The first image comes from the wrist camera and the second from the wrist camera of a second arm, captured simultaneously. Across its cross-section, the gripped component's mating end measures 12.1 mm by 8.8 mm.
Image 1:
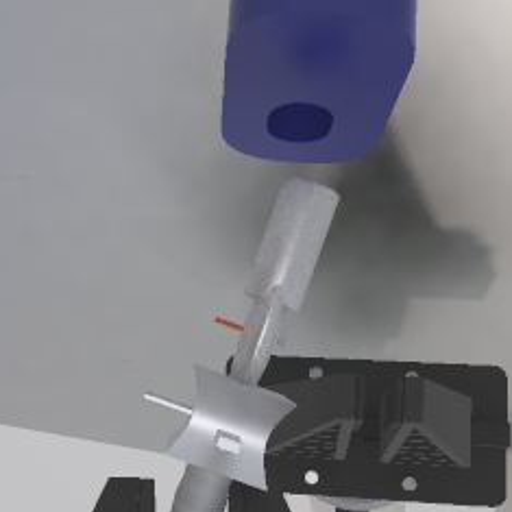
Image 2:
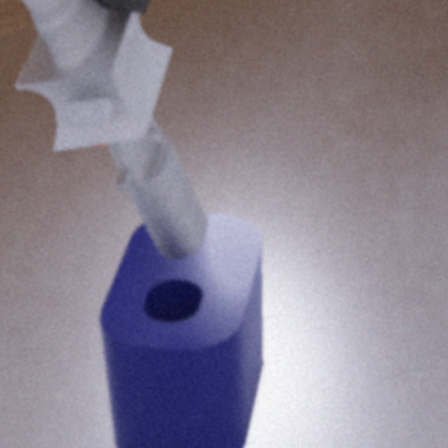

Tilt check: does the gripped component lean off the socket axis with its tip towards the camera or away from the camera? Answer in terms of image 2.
Away
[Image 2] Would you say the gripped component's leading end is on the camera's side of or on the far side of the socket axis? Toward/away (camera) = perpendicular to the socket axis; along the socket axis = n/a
Far side
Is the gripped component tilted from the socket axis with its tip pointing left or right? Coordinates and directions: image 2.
Right
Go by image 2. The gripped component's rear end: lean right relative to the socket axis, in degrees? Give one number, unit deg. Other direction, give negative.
-17.8
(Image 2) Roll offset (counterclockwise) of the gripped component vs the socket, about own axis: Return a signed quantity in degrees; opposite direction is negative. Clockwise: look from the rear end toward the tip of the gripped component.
-3.1
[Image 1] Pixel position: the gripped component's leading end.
[311, 189]
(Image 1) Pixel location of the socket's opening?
[299, 123]
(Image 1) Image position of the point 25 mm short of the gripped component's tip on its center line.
[257, 340]
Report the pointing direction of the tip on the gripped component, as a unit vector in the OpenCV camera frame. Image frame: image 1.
[0.34, -0.94, 0.00]
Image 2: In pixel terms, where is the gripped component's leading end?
[184, 235]
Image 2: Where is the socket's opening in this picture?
[173, 300]
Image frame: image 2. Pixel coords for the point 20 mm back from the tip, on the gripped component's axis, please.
[142, 153]
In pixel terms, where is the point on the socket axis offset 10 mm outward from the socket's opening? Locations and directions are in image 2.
[170, 254]
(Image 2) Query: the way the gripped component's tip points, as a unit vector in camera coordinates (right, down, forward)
[0.29, 0.61, 0.74]
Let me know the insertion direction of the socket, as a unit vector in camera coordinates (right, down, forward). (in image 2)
[0.01, 0.78, 0.63]
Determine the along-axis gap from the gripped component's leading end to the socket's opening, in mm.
12.4
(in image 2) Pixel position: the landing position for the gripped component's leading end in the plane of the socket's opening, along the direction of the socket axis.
[188, 292]
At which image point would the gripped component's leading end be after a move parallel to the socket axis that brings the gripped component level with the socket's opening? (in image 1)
[315, 116]
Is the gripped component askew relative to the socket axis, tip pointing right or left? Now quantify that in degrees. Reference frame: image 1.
16.3° right
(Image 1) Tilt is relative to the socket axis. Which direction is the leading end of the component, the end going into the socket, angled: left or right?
right
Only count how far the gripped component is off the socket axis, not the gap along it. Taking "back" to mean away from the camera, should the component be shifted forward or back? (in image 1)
back
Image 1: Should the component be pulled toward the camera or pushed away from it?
pushed
